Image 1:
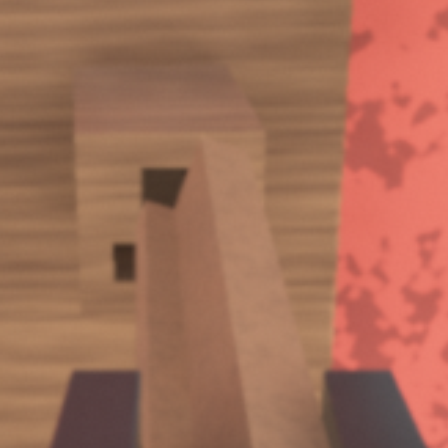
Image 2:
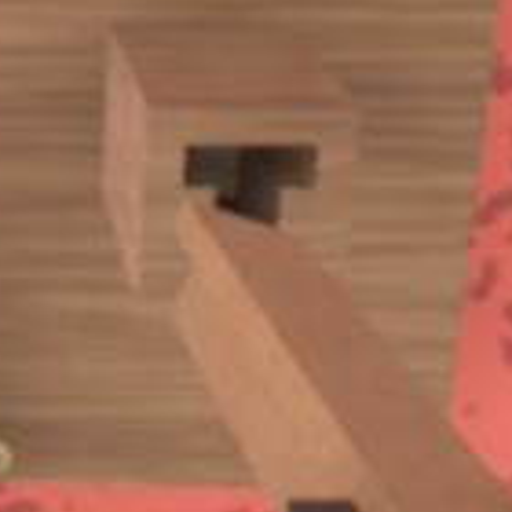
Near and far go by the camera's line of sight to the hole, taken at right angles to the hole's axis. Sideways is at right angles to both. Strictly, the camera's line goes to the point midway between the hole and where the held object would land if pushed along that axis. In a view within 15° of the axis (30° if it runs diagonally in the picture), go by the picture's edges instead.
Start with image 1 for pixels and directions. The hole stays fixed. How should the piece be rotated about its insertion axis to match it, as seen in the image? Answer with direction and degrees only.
counterclockwise 19 degrees

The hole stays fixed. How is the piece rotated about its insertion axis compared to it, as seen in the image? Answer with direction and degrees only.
clockwise 19 degrees

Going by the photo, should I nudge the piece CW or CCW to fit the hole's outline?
Nudge it 19° CCW.

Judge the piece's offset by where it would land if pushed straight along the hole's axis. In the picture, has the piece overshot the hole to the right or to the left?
It has overshot to the right.

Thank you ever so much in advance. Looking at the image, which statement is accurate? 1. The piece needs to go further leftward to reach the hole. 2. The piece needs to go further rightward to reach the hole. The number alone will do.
1

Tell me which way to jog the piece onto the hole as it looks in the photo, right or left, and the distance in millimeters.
Left, 5.5 millimeters

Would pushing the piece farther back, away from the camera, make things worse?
No

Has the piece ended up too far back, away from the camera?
No

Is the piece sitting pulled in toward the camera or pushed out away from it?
Pulled in toward the camera, 4.7 mm.

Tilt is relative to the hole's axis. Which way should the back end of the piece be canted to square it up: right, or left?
It should be canted right.

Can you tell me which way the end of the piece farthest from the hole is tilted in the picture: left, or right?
Left

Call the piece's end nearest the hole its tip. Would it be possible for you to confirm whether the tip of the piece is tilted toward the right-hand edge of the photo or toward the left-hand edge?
It is tilted toward the right-hand edge.
